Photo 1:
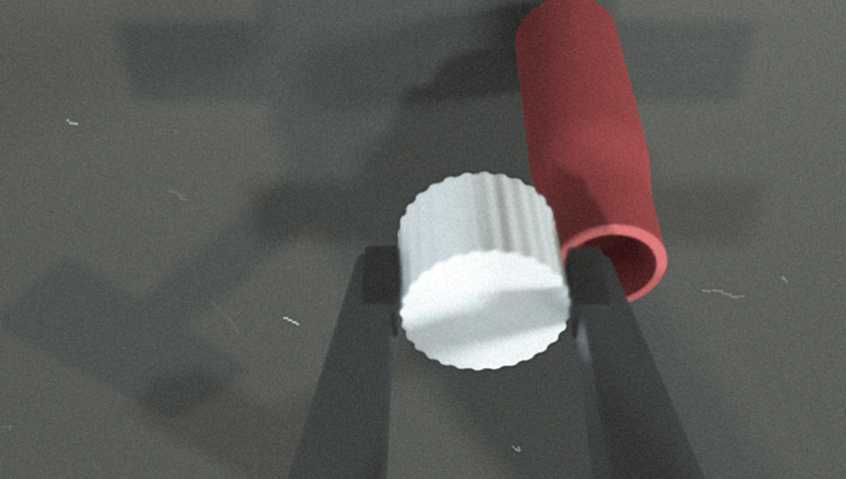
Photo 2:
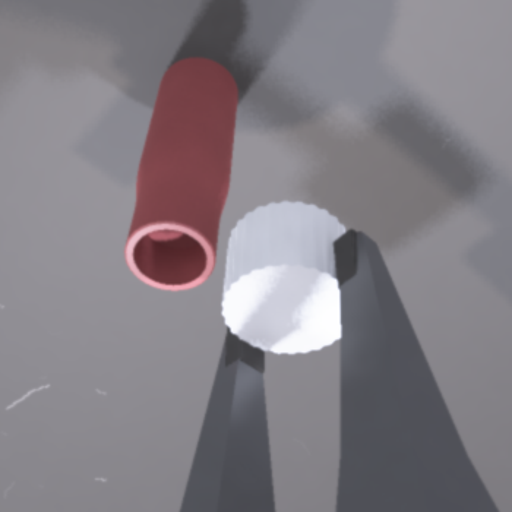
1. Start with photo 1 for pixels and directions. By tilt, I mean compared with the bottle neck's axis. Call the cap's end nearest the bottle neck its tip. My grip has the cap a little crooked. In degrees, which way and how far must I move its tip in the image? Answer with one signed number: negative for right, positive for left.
-3°
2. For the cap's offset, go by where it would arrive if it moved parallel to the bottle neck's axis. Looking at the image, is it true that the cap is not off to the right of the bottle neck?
Yes
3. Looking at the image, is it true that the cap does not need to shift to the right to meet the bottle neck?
No
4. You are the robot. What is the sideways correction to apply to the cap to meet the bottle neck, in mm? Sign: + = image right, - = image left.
+23.1 mm
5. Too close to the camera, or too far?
Too close.
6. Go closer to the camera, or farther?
Farther.
